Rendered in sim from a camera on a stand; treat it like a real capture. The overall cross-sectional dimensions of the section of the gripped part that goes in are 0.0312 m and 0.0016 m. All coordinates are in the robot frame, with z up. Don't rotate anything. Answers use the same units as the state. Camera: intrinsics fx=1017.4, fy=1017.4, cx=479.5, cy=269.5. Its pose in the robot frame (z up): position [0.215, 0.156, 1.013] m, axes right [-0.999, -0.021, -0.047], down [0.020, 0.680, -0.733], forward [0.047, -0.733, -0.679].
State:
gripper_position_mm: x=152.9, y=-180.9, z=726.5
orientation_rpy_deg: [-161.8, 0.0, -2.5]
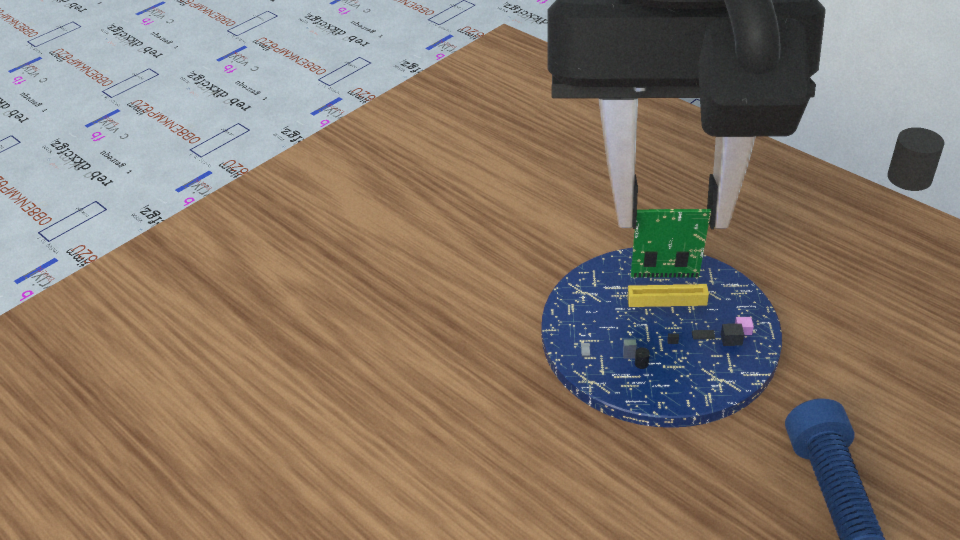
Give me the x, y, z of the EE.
x=152.9, y=-180.9, z=726.5

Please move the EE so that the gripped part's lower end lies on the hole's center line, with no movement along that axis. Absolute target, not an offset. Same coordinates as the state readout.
x=150.6, y=-180.8, z=726.5

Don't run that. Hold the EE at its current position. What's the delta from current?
x=0.0, y=0.0, z=0.0
